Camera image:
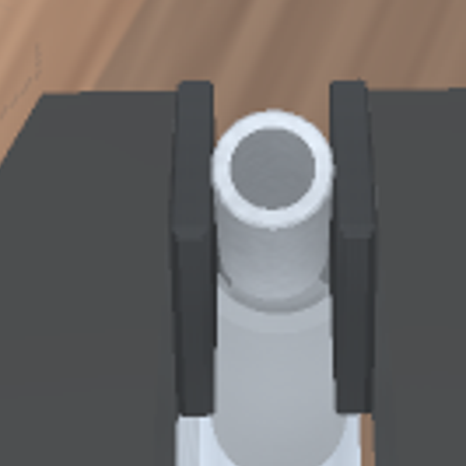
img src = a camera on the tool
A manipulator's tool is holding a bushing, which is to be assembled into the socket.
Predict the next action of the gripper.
It's lined up and straight, so push it straight in.
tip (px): [273, 246]
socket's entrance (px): [278, 239]
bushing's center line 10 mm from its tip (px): [273, 204]
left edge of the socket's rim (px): [211, 239]
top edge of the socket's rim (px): [278, 176]
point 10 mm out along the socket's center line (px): [278, 196]
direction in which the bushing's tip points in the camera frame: [-0.01, 0.31, 0.95]

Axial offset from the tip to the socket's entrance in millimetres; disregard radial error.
Unclear from nearly end-on: roughly 0 to 13 mm. A look from the side would settle it.
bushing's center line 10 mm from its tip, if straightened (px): [272, 204]
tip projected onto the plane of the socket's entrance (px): [273, 247]
